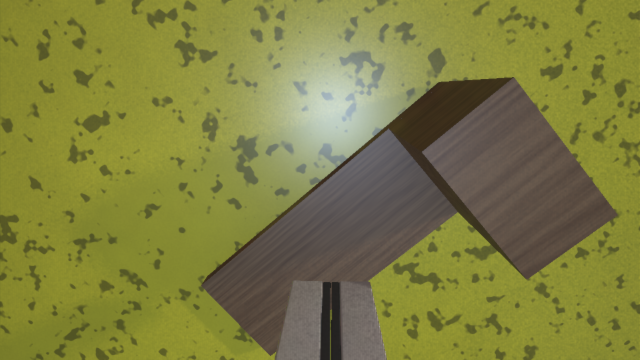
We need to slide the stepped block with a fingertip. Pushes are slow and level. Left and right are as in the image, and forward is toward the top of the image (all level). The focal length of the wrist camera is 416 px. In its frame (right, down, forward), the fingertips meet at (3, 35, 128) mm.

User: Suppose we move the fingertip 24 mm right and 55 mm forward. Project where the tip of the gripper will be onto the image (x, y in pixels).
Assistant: (419, 114)

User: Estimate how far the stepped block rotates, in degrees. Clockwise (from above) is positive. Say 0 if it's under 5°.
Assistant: 14

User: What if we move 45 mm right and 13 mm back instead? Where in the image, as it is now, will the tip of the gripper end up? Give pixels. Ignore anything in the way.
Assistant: (473, 335)

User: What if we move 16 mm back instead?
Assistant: (330, 341)
